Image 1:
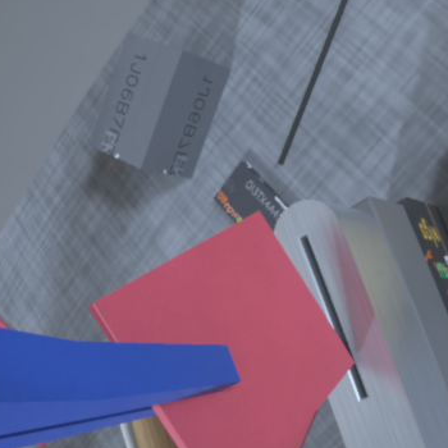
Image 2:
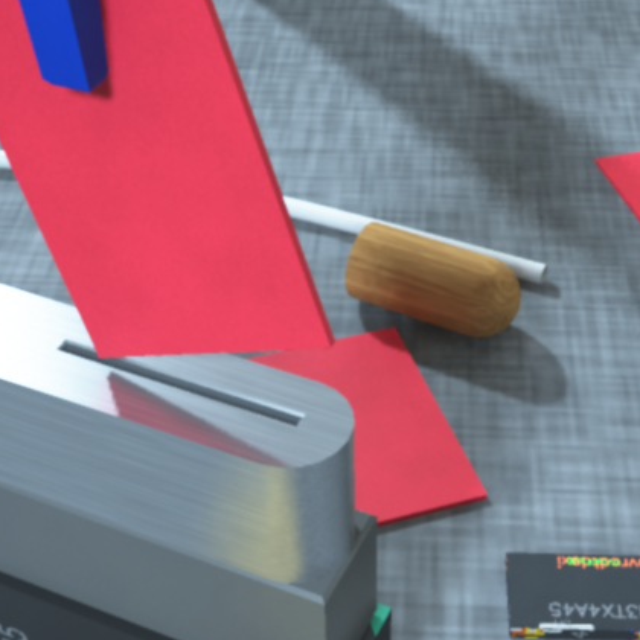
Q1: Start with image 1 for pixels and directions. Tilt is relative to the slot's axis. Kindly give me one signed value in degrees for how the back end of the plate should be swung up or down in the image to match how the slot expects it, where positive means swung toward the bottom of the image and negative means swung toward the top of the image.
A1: -19.5°

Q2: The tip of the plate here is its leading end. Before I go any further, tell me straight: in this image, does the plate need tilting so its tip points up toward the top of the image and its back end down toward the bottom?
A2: No

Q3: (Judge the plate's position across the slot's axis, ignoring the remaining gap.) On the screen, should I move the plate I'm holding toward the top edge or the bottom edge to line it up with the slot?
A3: bottom

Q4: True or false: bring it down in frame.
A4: True

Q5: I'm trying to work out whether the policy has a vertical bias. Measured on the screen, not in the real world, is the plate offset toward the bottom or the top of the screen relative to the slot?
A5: Top

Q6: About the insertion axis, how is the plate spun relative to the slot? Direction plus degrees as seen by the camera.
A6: CCW 2.4°

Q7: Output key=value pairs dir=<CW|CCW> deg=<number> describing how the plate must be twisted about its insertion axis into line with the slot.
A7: dir=CW deg=2.4

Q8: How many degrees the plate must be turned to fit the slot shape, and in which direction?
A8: 2.4° clockwise

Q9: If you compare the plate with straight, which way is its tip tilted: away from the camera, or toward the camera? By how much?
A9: Away from the camera, 4.9 degrees

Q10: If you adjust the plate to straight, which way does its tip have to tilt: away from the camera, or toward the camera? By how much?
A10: Toward the camera, 4.9 degrees

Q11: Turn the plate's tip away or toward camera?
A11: toward

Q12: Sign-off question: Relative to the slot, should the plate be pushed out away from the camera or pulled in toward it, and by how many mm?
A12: In toward the camera, 3.1 mm

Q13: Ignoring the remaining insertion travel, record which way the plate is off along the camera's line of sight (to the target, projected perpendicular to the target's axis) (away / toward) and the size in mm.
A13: Away, 3.1 mm
